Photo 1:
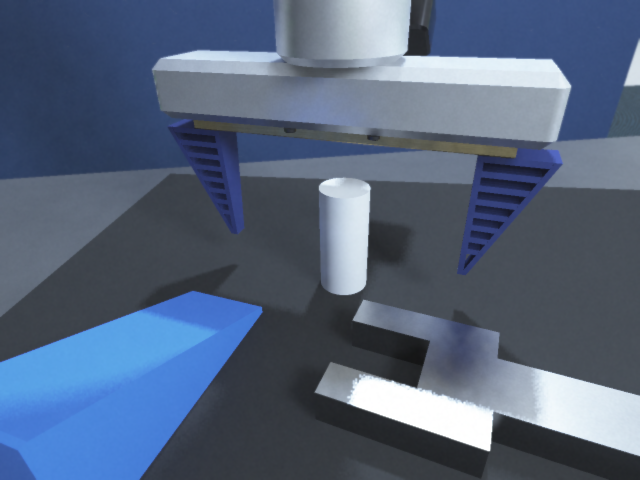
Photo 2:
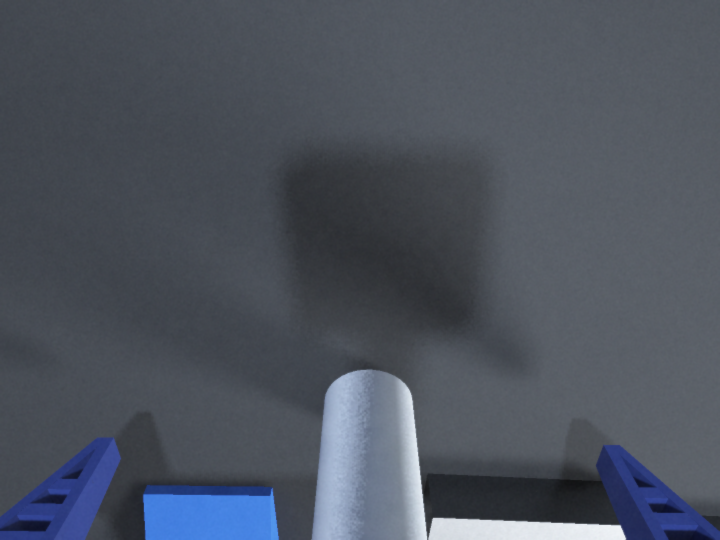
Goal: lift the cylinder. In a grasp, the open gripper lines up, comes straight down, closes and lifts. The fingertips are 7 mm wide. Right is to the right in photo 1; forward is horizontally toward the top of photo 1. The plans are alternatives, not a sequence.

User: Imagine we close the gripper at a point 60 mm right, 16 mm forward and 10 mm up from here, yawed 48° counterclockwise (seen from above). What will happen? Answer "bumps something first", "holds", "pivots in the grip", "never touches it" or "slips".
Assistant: bumps something first

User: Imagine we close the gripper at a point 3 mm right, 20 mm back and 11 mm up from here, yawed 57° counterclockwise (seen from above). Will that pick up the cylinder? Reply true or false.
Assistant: false

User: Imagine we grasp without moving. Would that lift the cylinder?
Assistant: Yes.

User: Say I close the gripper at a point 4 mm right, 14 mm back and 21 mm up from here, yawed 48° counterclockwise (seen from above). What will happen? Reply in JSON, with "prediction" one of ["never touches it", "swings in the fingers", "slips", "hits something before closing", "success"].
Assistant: {"prediction": "slips"}

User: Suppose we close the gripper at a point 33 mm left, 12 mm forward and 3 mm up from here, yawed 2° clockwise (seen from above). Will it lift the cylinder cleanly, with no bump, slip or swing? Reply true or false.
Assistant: true

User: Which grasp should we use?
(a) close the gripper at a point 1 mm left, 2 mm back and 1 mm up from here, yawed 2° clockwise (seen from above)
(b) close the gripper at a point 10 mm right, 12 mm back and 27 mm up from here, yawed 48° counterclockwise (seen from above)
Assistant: (a)

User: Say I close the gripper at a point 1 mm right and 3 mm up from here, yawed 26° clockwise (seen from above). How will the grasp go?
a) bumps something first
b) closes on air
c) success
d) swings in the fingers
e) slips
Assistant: c
